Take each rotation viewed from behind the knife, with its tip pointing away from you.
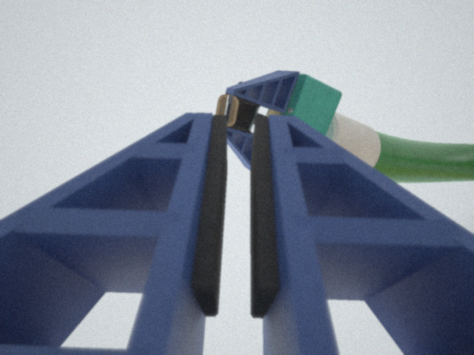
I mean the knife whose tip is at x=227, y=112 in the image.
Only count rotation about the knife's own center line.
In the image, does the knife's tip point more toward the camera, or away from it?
toward
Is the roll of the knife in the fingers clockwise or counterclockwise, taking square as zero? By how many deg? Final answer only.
7° clockwise
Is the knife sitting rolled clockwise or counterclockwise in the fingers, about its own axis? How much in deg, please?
7° clockwise
